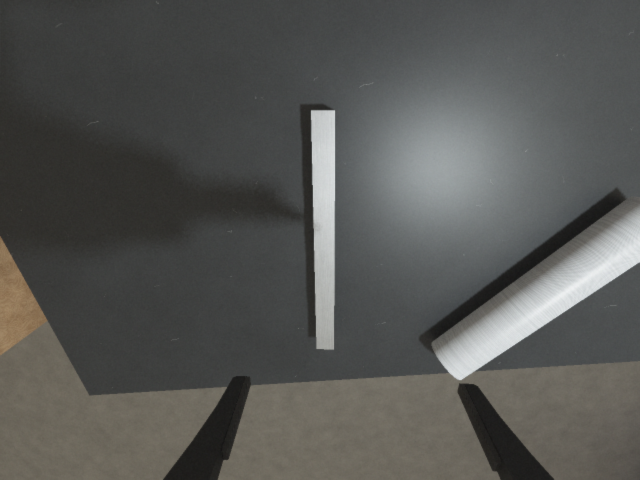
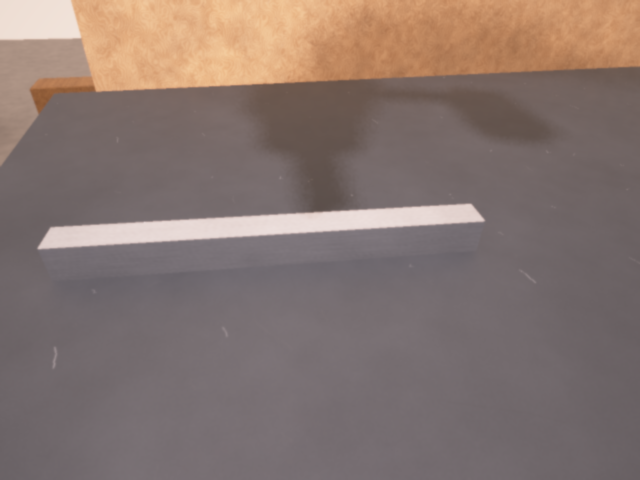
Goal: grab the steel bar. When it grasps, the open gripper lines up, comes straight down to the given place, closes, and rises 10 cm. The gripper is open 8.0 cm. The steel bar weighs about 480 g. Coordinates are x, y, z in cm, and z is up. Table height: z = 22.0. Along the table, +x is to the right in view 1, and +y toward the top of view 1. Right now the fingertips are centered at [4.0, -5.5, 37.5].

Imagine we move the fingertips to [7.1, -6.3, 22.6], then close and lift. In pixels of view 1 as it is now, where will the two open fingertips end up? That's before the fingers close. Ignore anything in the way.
[331, 245] and [426, 247]

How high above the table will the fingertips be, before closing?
0.6 cm

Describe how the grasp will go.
A finger hits the steel bar on the way in.

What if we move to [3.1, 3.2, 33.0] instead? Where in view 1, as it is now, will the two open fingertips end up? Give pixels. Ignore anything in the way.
[238, 136] and [431, 138]

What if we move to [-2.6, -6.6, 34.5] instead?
[136, 344] and [295, 349]

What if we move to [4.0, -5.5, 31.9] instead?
[275, 299] and [419, 302]

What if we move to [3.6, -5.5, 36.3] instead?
[248, 357] and [437, 362]

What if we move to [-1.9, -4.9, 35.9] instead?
[125, 334] and [307, 340]

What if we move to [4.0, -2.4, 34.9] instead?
[259, 275] and [447, 279]
